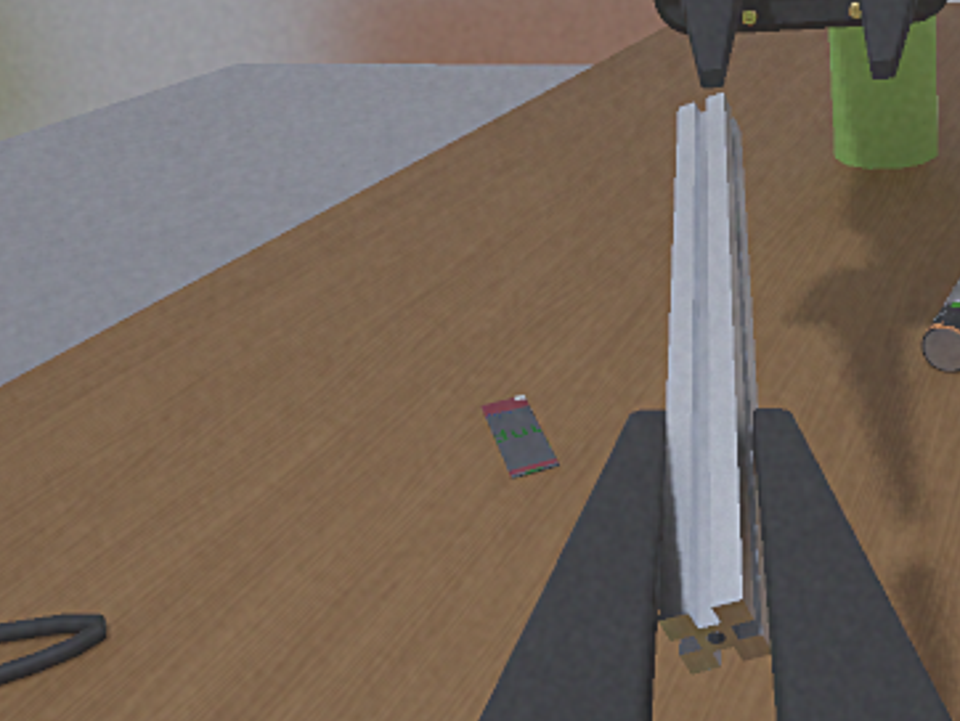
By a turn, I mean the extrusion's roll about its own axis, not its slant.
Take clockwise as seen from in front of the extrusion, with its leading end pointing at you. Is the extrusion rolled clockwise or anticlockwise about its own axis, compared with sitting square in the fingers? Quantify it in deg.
21 deg clockwise

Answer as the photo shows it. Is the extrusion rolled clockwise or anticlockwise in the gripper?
anticlockwise

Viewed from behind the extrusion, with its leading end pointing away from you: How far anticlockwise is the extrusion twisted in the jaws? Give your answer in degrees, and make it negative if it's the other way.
21

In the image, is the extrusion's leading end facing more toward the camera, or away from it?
away
